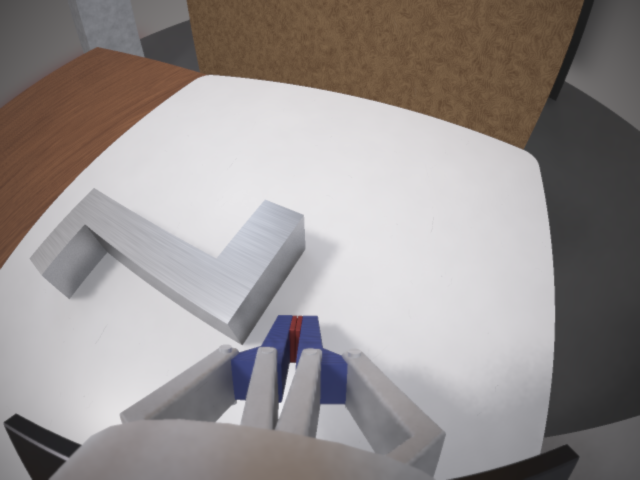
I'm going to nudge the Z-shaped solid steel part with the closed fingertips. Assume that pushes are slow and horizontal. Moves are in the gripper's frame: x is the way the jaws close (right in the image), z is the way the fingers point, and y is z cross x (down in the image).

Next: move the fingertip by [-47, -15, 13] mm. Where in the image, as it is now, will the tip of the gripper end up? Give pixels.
[214, 292]

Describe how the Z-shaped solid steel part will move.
It slides along with almost no turn.

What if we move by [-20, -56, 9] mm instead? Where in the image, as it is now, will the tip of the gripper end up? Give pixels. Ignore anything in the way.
[259, 217]
